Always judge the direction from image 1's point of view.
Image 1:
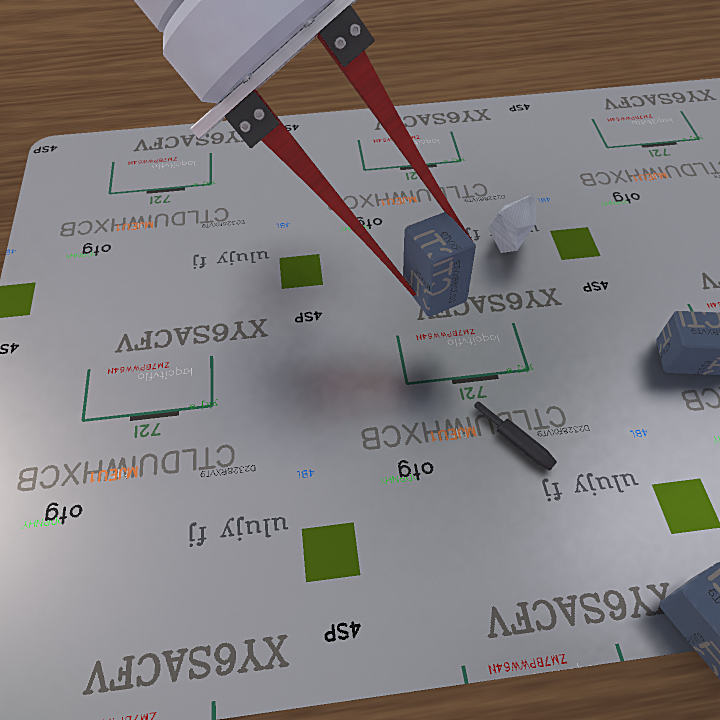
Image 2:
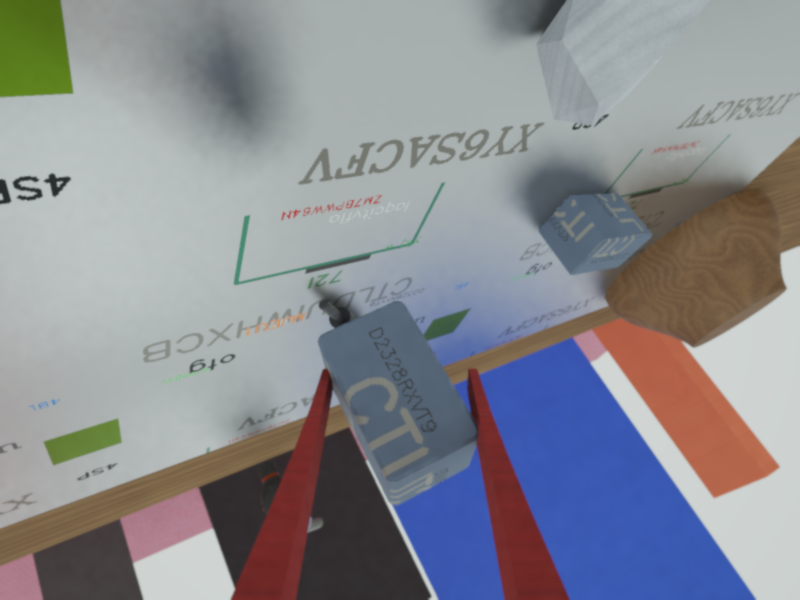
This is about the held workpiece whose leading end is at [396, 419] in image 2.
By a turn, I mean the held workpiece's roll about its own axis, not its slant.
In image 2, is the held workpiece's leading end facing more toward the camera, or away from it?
away
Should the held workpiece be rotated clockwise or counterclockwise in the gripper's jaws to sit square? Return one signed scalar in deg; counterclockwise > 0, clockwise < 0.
28
